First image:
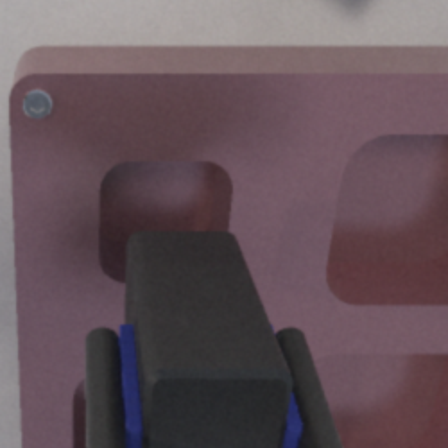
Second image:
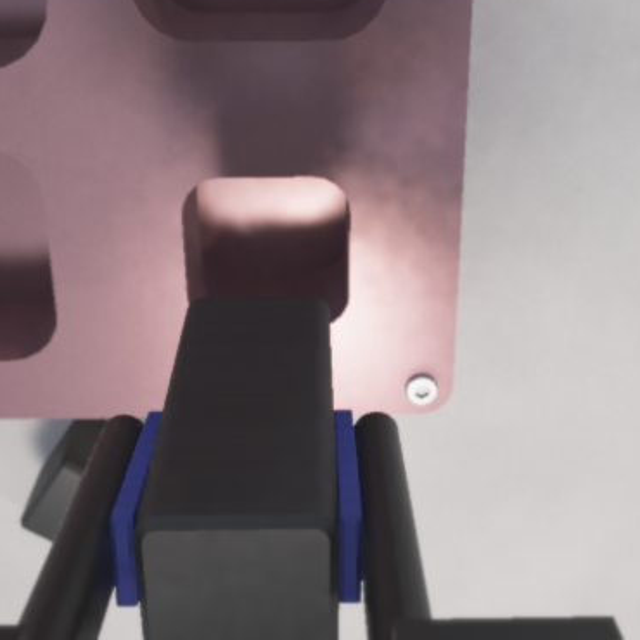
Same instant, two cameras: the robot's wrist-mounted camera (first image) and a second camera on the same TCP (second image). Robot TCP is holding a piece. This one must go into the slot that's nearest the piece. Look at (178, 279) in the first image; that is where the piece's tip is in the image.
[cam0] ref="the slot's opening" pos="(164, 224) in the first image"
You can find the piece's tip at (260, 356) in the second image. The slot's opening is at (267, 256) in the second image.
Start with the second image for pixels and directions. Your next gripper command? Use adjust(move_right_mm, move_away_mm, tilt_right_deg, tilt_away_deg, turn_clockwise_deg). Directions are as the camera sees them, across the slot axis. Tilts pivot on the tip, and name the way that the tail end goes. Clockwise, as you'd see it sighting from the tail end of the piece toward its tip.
adjust(-0.3, -1.7, 0, 0, 0)
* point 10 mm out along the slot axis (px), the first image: (168, 244)
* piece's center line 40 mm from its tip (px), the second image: (242, 559)
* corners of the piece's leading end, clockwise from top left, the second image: (193, 300), (322, 299), (323, 409), (200, 411)
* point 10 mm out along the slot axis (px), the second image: (264, 283)
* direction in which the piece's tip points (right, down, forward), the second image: [-0.02, -0.39, 0.92]
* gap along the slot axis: 29.1 mm
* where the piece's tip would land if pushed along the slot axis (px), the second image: (268, 266)
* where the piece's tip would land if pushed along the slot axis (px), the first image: (164, 216)
